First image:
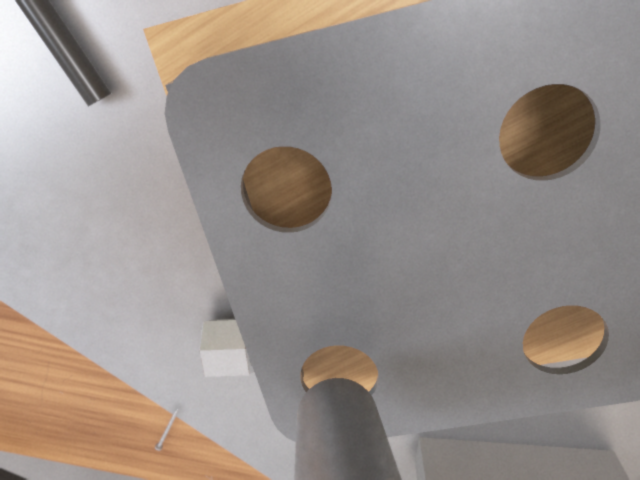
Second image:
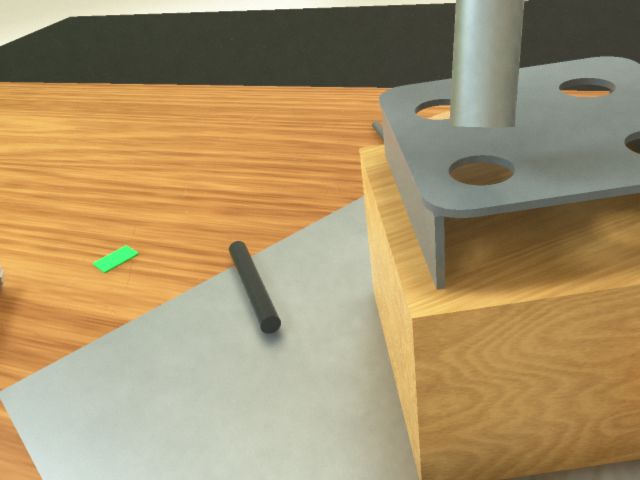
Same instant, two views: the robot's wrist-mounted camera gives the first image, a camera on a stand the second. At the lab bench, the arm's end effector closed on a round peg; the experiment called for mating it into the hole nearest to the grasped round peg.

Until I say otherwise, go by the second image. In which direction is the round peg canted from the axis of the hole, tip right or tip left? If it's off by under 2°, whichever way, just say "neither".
Left
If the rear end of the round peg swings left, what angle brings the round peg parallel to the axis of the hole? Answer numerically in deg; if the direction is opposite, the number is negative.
3
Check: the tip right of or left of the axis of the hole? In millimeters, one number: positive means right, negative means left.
-0.2
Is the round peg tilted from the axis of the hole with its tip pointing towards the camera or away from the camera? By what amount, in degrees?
22° towards
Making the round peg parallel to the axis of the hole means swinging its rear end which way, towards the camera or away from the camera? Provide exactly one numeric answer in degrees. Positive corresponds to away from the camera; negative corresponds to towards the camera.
-22
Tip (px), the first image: (337, 417)
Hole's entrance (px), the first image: (339, 377)
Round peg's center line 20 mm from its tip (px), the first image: (342, 451)
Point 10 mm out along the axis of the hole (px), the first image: (338, 402)
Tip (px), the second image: (481, 126)
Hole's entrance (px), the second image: (481, 169)
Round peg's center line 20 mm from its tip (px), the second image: (485, 61)
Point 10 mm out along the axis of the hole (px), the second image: (481, 142)
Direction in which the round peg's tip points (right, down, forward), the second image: [-0.01, 0.97, 0.22]
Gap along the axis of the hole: 15.8 mm
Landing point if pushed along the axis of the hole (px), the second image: (480, 169)
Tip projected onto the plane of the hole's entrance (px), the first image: (338, 377)
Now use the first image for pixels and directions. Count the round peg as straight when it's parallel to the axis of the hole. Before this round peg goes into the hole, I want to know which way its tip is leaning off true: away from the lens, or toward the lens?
Away from the lens
